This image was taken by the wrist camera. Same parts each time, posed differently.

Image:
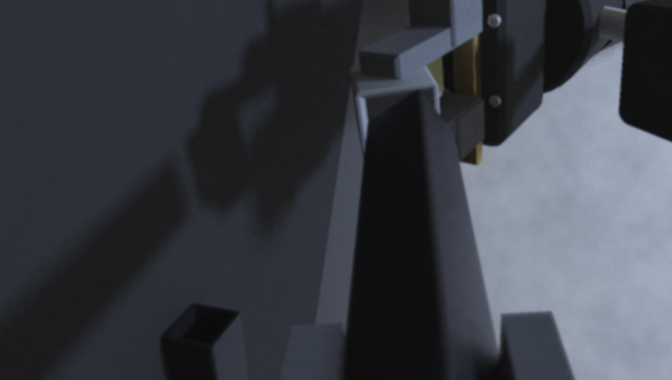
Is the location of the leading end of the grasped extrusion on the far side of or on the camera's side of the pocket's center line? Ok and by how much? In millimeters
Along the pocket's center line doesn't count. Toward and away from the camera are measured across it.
camera's side, 2 mm
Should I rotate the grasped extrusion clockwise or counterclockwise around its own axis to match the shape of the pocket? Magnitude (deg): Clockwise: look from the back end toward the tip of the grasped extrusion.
clockwise, 30 degrees
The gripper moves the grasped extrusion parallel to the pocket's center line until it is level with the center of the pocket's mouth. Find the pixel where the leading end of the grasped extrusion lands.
(405,116)
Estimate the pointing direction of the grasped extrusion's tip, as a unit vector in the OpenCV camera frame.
[-0.03, -0.52, 0.85]
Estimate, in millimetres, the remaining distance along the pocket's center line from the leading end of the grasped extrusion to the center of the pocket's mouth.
12 mm

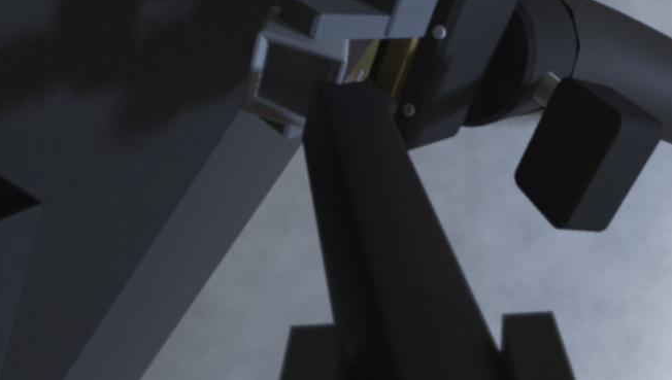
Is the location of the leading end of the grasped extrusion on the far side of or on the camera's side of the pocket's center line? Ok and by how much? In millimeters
far side, 3 mm
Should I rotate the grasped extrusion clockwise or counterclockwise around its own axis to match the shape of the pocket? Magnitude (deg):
clockwise, 2 degrees
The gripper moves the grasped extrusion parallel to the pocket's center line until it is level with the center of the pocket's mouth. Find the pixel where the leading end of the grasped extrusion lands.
(342,104)
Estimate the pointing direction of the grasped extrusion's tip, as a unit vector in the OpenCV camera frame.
[-0.25, -0.57, 0.78]
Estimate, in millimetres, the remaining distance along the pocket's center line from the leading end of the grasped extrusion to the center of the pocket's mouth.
9 mm

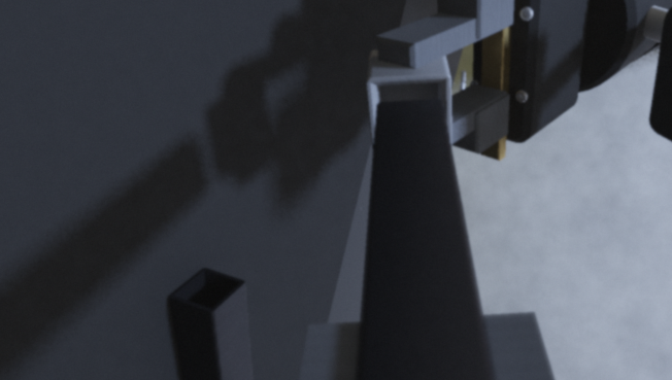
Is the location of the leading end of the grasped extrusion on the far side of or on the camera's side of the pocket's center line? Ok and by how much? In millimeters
0 mm
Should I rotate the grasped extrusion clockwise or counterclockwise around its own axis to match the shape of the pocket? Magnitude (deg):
0 degrees
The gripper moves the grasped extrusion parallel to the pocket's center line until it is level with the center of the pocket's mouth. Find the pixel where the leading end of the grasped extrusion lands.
(410,115)
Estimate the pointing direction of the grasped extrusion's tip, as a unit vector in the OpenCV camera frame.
[-0.03, -0.52, 0.85]
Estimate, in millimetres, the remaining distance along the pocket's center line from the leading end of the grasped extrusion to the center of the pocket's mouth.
11 mm

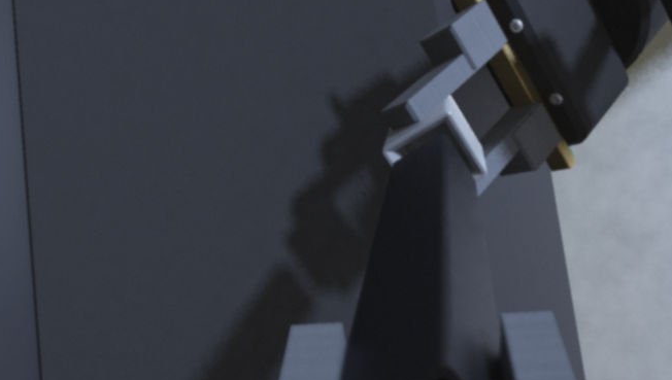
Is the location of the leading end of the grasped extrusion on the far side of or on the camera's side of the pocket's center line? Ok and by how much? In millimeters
0 mm
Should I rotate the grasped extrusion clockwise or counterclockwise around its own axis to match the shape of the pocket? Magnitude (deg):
0 degrees
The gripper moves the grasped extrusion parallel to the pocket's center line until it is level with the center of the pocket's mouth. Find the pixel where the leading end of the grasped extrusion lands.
(434,163)
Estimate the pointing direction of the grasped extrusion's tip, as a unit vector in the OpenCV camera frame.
[0.05, -0.37, 0.93]
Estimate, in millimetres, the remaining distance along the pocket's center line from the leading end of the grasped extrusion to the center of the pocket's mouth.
10 mm

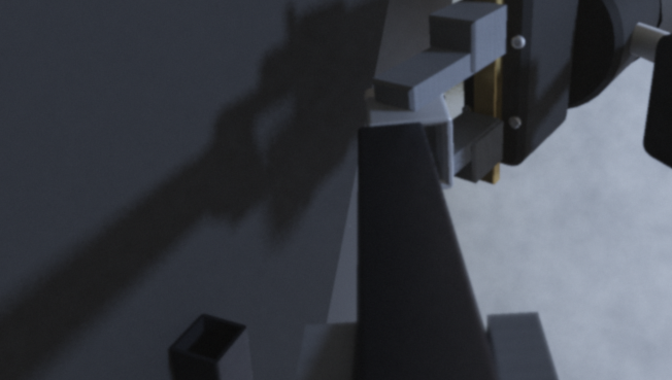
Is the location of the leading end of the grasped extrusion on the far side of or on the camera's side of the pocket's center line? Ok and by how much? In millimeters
camera's side, 4 mm
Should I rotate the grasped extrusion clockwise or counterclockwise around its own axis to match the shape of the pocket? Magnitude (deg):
counterclockwise, 1 degree
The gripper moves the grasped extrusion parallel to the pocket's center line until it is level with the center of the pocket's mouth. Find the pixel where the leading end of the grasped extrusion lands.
(392,151)
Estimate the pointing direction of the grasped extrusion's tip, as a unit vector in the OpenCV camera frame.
[-0.09, -0.44, 0.89]
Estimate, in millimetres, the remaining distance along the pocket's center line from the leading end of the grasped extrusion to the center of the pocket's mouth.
2 mm

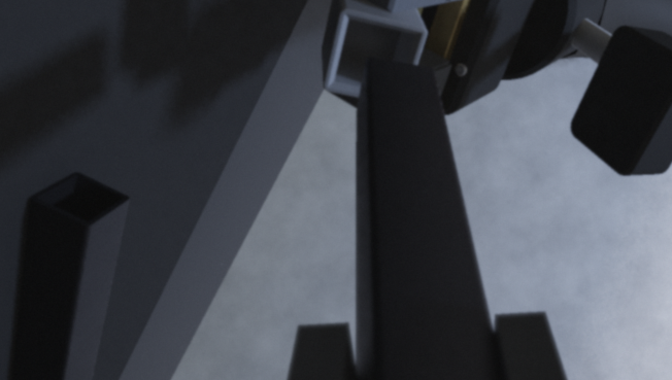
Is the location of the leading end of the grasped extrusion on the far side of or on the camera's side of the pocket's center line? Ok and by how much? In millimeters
far side, 6 mm
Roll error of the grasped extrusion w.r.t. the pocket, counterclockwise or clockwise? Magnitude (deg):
counterclockwise, 5 degrees
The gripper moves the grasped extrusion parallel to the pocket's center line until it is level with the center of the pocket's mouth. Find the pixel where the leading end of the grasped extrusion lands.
(389,74)
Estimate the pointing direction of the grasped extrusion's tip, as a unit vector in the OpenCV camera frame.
[-0.08, -0.64, 0.76]
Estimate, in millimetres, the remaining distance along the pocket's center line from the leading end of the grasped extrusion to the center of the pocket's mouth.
13 mm

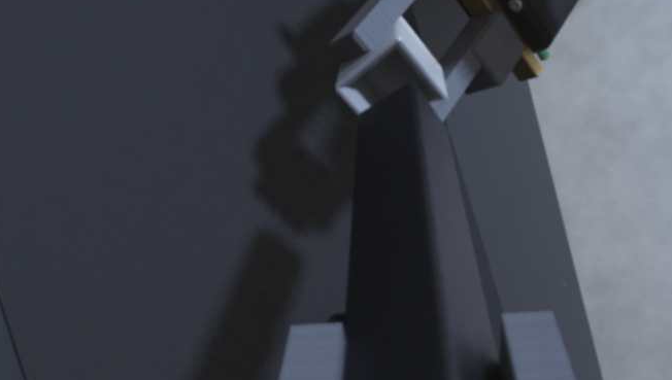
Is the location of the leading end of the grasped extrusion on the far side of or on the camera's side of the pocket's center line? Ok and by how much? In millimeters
far side, 4 mm
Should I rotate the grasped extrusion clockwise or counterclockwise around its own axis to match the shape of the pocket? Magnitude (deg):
counterclockwise, 5 degrees
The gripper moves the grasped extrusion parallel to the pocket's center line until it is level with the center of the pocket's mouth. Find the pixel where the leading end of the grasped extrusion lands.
(402,107)
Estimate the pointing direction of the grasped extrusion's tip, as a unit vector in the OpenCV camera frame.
[-0.06, -0.55, 0.83]
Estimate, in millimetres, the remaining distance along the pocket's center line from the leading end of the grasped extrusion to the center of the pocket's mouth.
12 mm
